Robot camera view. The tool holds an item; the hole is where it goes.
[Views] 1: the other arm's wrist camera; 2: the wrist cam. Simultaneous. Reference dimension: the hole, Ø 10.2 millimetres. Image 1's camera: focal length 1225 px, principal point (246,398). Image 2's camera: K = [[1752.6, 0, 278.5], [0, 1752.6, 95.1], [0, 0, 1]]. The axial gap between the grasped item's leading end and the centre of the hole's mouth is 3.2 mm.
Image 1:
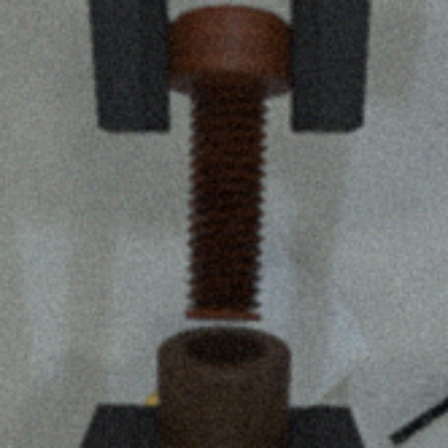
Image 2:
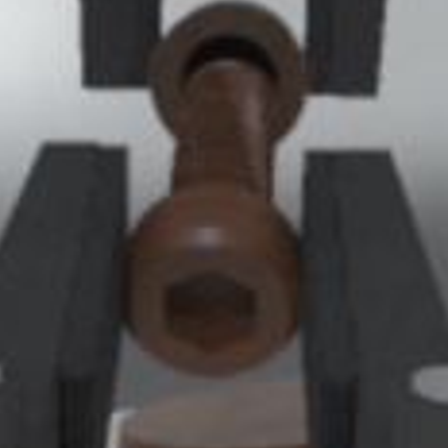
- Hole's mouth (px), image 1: (224,349)
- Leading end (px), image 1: (223,319)
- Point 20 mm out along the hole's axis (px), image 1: (225,190)
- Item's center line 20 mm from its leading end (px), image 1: (227,157)
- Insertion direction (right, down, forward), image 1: [-0.01, 0.91, 0.42]
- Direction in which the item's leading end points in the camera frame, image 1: [-0.03, 1.00, 0.01]
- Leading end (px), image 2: (229,101)
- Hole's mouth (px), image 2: (229,82)
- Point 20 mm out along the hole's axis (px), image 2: (225,97)
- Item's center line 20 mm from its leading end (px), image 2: (219,205)
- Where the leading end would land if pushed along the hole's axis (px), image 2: (229,98)
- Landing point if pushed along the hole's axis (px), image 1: (223,343)
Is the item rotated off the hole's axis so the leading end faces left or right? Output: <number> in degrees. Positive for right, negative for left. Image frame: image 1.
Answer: -1
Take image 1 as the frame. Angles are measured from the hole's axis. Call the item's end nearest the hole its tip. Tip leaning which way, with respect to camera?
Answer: Toward the camera.
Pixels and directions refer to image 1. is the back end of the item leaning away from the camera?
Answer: yes
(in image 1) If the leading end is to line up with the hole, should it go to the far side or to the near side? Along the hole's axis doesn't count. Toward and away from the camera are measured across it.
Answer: Near side
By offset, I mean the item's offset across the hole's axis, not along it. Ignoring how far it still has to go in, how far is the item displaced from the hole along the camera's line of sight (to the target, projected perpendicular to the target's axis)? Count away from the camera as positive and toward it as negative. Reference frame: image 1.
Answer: +1.7 mm
